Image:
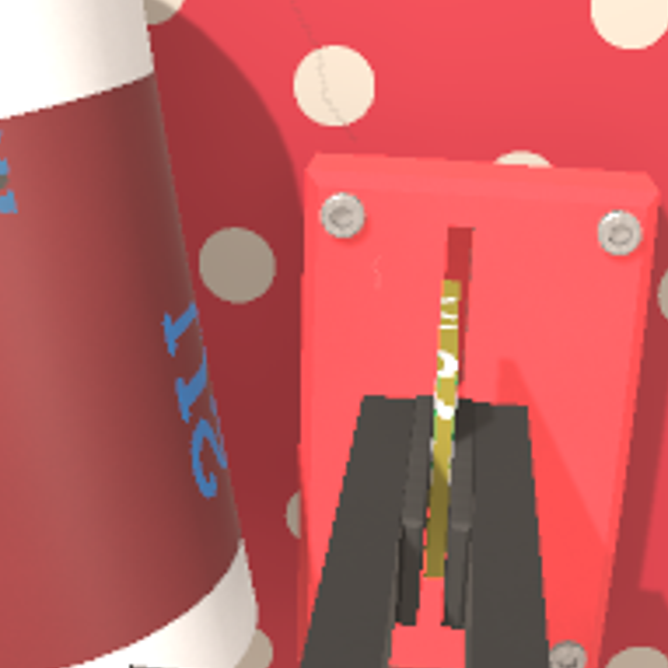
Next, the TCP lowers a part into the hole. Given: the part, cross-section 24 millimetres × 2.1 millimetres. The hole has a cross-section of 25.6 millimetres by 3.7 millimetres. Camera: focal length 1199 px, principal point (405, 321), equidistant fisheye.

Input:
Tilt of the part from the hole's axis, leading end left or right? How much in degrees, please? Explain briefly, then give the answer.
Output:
Leading end at (445, 369)
30 mm back along its center line: (440, 472)
If it were straight, that would be at (440, 472)
The difference has a component of 0.0 px left
At about 9.51 px/mm, that's 0.0 / 9.51 = 0.0 mm
Its back end leans asin(0.0 / 30) = 0° that way
Answer: 0°
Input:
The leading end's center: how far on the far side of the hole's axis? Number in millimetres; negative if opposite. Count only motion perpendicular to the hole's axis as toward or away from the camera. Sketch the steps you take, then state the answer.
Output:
Leading end at (445, 369), hole at (455, 315)
Gap along the axis ≈ 14.9 mm
Pushed straight in, it lands at (446, 330)
Its miss has a component of 15.5 px to the far side
Scale that way ≈ 6.77 px/mm
Offset = 15.5 / 6.77 = 2.3 mm
Answer: 2.3
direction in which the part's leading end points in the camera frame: [0.05, -0.33, 0.94]
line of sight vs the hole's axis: 19°
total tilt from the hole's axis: 0°
